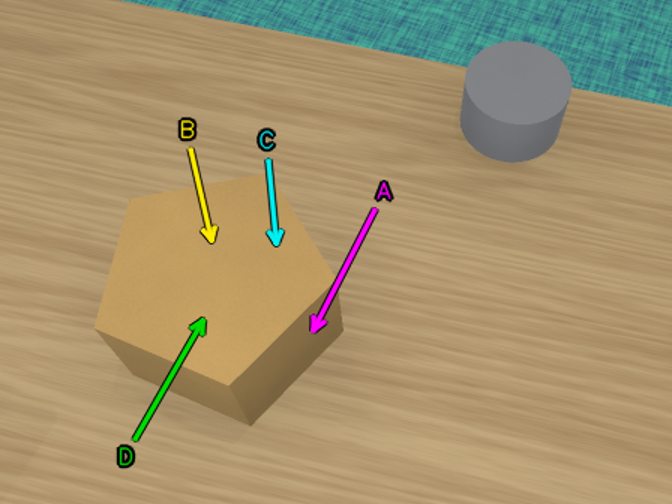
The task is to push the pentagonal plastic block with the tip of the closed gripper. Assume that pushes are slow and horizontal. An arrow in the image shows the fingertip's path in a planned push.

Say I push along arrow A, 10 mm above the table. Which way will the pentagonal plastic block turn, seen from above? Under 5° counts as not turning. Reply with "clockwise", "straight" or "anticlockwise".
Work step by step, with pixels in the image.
The push goes from (374, 209) to (313, 330).
In the image, it goes mostly down.
The center of mass is at (224, 297). Projected to the push's height, it's at (230, 311).
The push's line passes right of the center of mass.
Pushing down, right of the center of mass, turns it clockwise.
Answer: clockwise
